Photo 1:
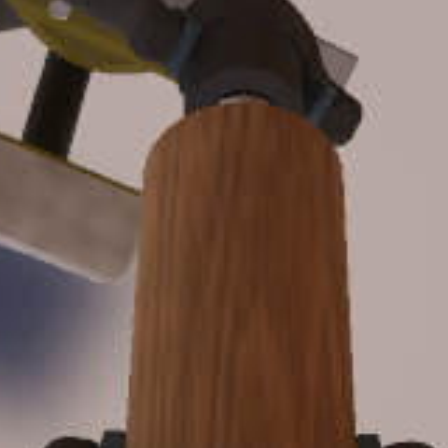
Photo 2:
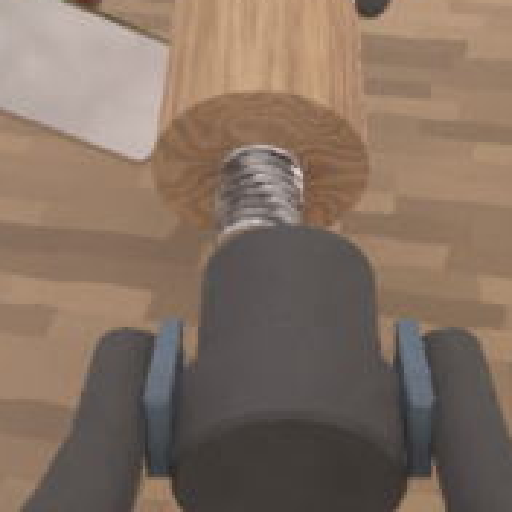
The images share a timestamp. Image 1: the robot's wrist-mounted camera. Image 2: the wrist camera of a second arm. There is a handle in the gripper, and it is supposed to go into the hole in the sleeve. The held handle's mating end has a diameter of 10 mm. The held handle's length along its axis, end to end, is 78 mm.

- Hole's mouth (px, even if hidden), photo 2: x=288, y=287
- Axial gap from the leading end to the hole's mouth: 0.0102 m
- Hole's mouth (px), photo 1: x=244, y=121
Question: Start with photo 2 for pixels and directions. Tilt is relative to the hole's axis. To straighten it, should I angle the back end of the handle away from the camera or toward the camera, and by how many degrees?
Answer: Away from the camera, 4 degrees
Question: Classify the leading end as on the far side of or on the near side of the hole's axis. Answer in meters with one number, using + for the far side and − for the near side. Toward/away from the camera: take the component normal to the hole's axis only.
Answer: 0.0054
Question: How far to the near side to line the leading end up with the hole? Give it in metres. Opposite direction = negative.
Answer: 0.0054
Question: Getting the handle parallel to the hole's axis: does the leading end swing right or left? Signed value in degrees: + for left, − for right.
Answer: 0
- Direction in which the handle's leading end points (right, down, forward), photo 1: [0.02, -0.69, 0.72]
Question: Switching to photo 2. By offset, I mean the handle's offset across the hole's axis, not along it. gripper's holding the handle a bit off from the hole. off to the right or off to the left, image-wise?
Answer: to the left
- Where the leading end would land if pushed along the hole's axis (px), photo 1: x=241, y=82
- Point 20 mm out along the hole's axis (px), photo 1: x=247, y=204
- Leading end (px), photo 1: x=243, y=122
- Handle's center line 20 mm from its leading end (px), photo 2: x=262, y=128
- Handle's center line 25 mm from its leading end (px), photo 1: x=242, y=250
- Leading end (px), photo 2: x=257, y=253
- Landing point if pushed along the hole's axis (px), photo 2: x=256, y=323
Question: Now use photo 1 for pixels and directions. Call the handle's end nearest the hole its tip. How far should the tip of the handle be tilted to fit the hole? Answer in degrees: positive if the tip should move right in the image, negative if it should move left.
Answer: -2°
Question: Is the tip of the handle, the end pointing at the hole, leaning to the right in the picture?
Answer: Yes
